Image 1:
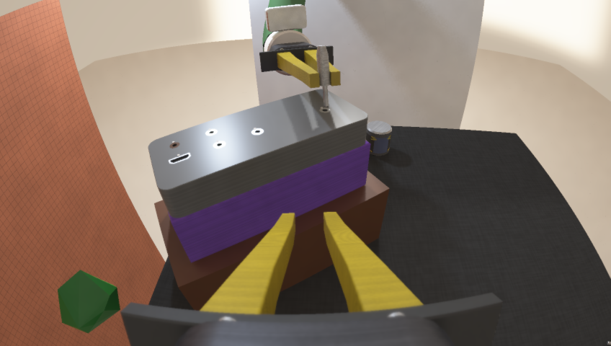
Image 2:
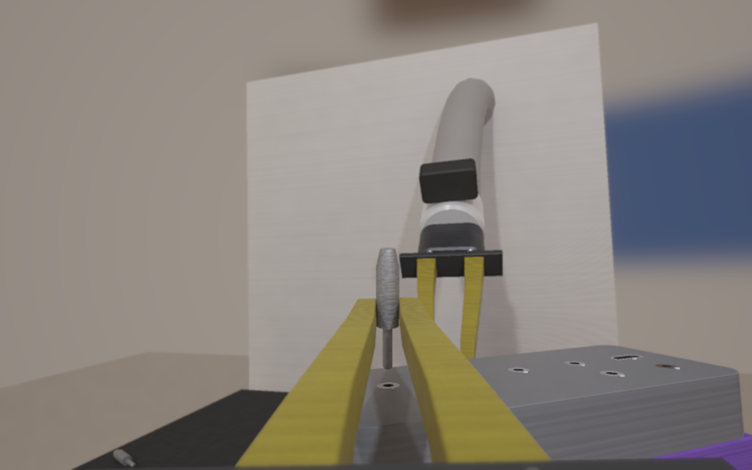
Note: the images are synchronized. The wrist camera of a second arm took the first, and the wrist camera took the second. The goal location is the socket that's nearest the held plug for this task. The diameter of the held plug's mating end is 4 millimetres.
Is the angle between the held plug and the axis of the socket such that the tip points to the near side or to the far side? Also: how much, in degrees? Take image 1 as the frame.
9.9° to the near side
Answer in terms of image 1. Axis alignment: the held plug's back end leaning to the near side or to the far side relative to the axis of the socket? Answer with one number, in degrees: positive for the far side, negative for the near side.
9.9
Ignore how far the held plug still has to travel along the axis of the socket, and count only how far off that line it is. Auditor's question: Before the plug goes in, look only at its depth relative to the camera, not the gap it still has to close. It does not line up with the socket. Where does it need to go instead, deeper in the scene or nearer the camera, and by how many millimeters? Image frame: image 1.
Deeper in the scene, 4.3 mm
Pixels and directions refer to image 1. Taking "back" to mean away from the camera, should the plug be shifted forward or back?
back
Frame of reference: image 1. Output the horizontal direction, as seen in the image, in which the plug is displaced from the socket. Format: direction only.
right
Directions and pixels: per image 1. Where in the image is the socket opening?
[324, 110]
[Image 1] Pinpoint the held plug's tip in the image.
[326, 106]
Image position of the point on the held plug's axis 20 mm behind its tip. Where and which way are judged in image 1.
[324, 82]
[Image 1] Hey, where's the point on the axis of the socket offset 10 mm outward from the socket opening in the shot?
[325, 99]
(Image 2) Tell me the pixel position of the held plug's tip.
[387, 367]
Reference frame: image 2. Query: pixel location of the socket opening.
[388, 385]
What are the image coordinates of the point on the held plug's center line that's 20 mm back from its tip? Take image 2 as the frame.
[387, 320]
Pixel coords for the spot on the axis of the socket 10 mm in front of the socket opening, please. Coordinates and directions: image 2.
[387, 360]
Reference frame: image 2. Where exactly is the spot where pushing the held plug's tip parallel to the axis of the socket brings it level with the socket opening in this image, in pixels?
[388, 382]
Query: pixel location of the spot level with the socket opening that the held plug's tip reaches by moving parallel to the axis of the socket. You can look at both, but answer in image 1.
[326, 112]
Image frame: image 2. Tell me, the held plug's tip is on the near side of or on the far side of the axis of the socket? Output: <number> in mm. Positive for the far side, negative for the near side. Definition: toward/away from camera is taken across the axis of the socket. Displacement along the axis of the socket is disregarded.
4.4
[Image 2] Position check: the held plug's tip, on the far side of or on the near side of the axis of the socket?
Far side
